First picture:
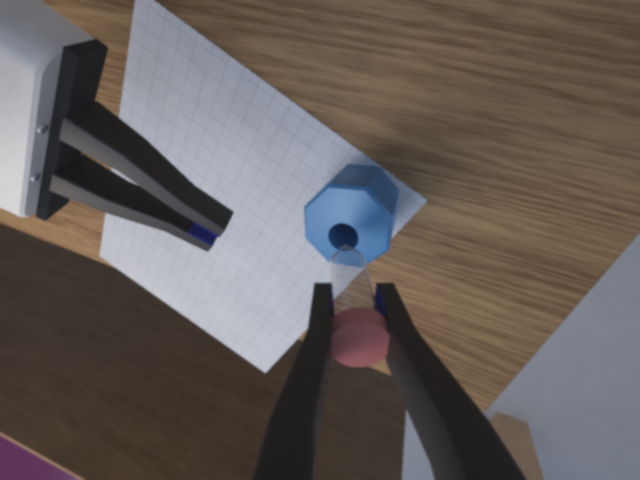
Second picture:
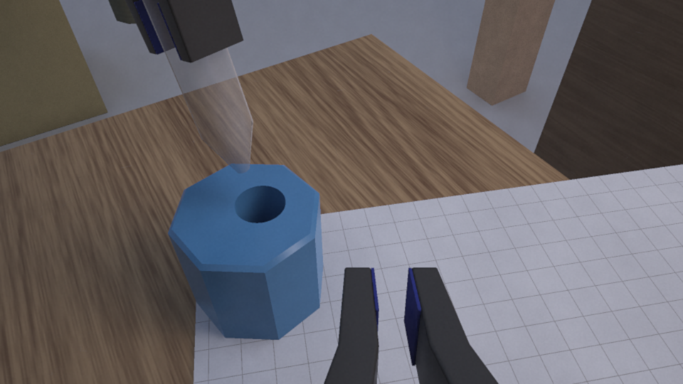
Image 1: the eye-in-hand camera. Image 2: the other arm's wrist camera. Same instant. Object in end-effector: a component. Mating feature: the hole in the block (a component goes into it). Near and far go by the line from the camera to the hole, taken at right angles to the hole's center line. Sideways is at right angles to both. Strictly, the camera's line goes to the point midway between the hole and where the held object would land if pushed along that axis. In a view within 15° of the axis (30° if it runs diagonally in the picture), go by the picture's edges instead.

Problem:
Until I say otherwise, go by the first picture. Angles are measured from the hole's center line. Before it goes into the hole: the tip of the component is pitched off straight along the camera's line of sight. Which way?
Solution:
Away from the lens
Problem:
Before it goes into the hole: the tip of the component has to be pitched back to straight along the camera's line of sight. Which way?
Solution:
Toward the lens
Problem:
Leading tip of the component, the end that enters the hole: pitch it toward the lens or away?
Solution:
Toward the lens
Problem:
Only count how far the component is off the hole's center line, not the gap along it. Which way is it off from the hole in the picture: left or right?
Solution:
Right
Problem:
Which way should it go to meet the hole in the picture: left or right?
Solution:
Left
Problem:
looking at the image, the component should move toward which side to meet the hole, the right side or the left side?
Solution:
the left side
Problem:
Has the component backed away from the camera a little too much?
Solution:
No
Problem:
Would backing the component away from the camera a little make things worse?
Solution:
No
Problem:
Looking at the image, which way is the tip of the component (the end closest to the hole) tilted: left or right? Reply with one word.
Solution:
left
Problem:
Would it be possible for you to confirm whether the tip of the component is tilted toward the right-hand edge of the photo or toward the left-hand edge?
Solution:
It is tilted toward the left-hand edge.
